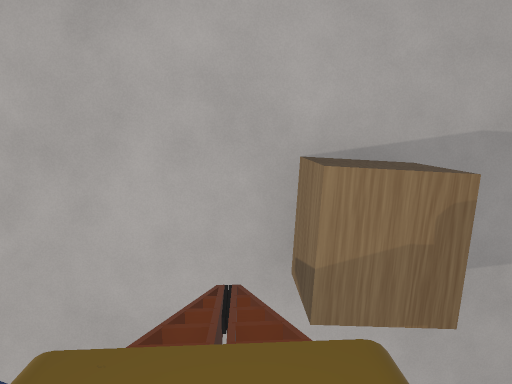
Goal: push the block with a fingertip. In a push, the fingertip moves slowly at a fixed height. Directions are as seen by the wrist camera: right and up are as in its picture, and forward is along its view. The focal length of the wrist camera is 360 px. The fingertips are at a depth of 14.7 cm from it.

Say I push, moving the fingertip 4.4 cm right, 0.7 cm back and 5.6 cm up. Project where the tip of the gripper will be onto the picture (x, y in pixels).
(341, 150)

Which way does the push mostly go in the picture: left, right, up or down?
up

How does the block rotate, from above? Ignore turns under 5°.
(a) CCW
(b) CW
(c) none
b

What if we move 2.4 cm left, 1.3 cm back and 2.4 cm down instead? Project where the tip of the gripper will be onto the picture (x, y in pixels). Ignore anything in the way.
(160, 366)
